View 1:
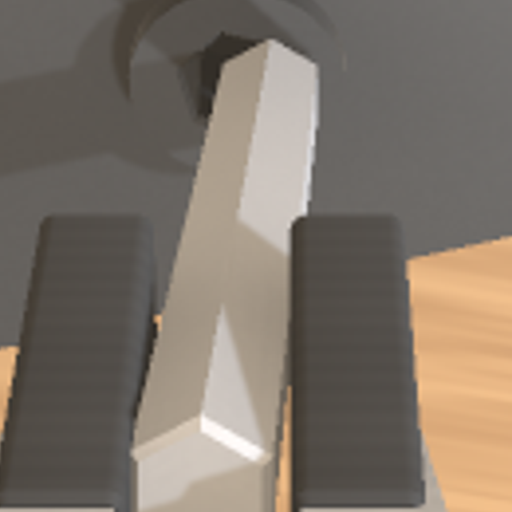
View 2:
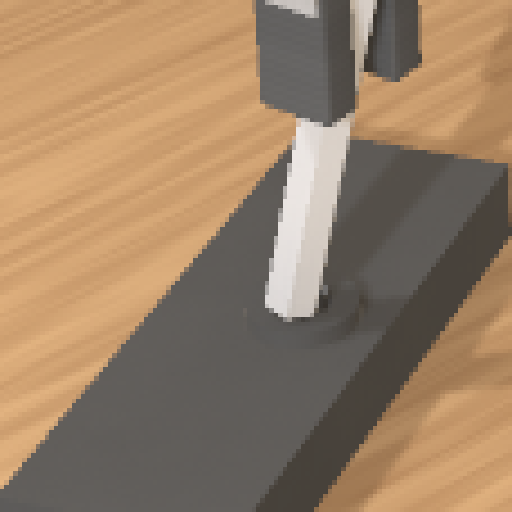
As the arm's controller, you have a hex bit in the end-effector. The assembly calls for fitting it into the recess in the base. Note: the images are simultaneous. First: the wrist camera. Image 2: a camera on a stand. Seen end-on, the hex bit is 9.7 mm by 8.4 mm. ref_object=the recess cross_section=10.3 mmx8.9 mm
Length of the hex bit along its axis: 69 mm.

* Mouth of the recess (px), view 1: (236, 84)
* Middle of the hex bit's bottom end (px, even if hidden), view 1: (270, 88)
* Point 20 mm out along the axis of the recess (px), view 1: (230, 219)
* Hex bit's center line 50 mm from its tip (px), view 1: (225, 348)
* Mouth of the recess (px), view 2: (301, 300)
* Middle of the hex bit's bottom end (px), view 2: (290, 304)
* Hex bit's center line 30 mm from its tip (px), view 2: (318, 159)
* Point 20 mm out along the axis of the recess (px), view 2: (294, 197)
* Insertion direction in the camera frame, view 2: [0.00, 0.87, 0.49]
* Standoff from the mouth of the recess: 1.1 mm
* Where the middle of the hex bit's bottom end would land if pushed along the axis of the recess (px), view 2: (291, 309)
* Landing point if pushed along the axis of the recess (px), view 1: (271, 81)
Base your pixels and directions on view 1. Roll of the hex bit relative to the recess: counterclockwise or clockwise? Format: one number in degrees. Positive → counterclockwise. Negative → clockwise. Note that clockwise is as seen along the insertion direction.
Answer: -15
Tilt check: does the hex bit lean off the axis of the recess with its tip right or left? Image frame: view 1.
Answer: Right
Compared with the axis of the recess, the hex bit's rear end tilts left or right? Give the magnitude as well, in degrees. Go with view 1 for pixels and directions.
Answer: Left, 3°
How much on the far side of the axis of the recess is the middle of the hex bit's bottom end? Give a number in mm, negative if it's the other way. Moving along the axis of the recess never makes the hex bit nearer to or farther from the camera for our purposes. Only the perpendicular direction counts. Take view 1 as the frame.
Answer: -0.4
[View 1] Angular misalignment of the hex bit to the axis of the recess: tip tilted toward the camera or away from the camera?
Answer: Away
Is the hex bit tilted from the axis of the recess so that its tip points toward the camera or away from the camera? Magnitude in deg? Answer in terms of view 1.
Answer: Away, 13°
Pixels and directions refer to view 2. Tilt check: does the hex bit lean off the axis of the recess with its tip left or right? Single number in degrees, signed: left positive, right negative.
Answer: +12
